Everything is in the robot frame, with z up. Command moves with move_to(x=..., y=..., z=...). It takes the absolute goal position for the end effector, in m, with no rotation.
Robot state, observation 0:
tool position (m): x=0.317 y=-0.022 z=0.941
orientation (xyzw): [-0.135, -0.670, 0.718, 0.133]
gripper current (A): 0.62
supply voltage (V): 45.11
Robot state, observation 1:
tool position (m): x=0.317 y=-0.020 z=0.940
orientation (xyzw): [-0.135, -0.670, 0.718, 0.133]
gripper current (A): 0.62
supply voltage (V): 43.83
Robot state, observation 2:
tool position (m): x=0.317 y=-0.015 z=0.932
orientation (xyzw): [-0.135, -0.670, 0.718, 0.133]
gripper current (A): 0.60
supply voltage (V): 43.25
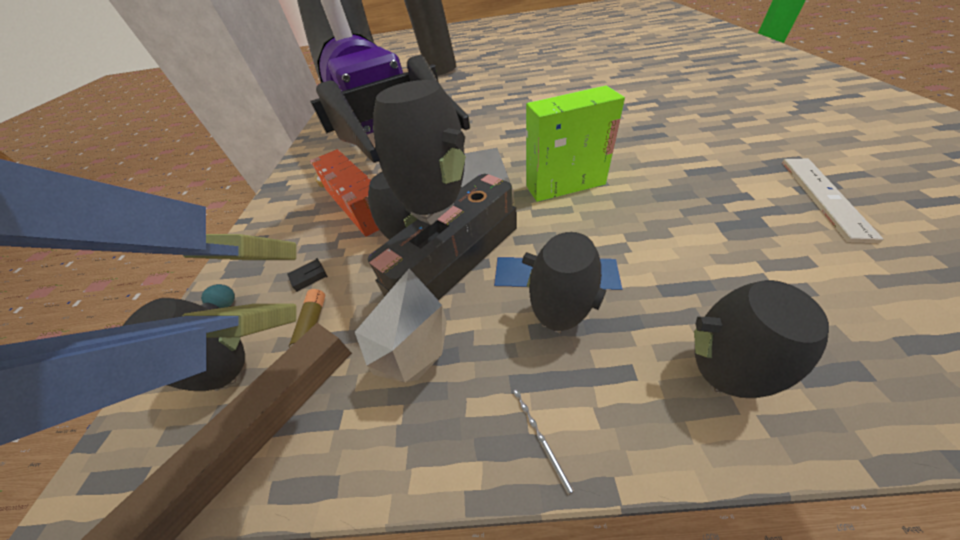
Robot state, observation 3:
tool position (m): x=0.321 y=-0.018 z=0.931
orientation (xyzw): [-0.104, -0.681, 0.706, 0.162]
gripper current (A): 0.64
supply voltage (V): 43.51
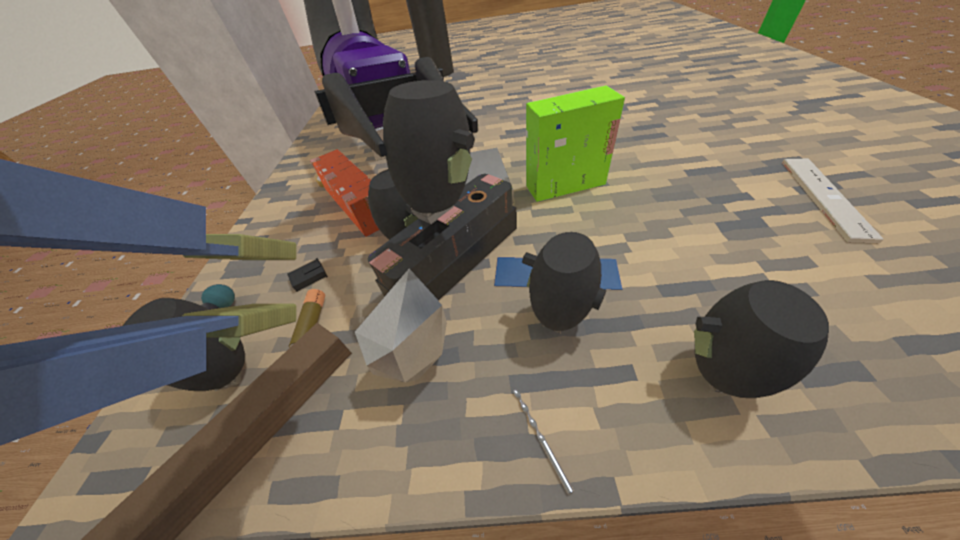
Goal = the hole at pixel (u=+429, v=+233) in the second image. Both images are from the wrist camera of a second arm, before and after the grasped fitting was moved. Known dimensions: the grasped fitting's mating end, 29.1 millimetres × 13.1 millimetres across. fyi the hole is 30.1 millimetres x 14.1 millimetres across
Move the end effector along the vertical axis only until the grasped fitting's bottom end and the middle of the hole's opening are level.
move_to(x=0.321, y=-0.018, z=0.902)

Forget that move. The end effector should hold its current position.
move_to(x=0.321, y=-0.018, z=0.931)

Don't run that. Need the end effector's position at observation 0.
x=0.317 y=-0.022 z=0.941

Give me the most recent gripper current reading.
0.64 A
